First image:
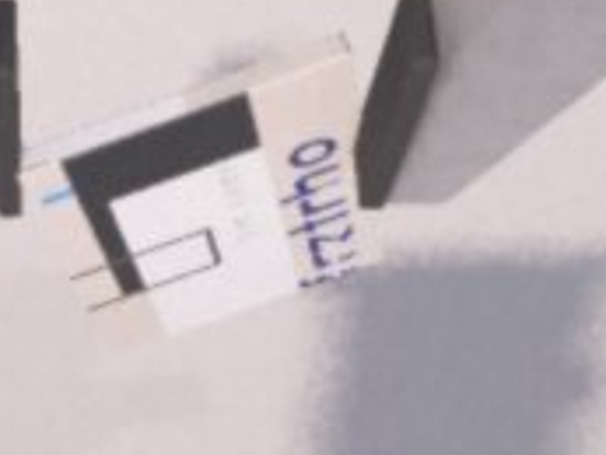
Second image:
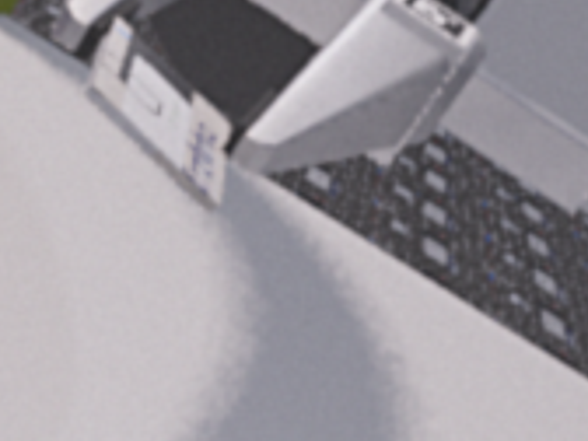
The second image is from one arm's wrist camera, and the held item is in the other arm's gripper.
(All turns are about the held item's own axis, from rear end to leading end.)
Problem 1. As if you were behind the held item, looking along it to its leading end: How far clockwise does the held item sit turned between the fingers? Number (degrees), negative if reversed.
-14
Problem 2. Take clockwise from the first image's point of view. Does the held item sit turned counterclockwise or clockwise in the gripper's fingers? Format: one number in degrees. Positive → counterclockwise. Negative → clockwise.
14
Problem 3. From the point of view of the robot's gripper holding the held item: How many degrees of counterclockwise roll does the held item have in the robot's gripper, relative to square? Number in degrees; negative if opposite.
14
